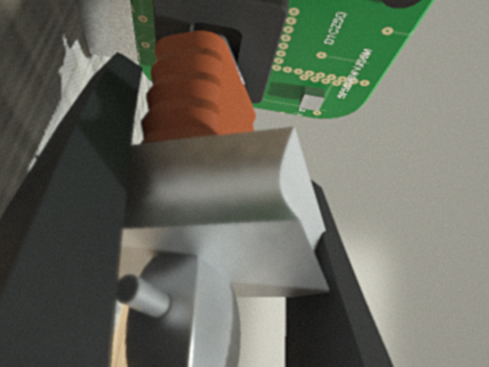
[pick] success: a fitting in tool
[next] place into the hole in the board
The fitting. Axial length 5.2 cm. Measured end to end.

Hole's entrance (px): [214, 54]
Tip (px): [212, 63]
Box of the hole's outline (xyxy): [188, 20, 243, 82]
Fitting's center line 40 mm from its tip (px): [193, 290]
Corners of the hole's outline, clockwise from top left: [190, 20], [243, 29], [234, 82], [188, 74]
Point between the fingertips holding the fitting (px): [222, 134]
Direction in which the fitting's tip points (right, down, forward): [0.05, -0.81, 0.59]
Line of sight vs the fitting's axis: 50.1°
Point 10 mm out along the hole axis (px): [205, 96]
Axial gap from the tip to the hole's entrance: 2.4 mm
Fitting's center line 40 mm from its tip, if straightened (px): [163, 288]
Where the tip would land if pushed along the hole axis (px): [214, 54]
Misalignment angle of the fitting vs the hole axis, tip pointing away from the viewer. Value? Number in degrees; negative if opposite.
1.9
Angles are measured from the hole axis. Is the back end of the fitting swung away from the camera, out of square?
No
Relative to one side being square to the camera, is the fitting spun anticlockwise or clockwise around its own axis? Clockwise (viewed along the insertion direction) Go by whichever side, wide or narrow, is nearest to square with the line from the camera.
Anticlockwise
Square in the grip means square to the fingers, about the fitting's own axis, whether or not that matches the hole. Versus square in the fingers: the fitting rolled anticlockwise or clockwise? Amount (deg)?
Clockwise, 29.7°
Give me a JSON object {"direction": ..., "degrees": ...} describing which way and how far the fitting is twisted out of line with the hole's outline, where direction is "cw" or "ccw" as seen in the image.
{"direction": "ccw", "degrees": 21.5}
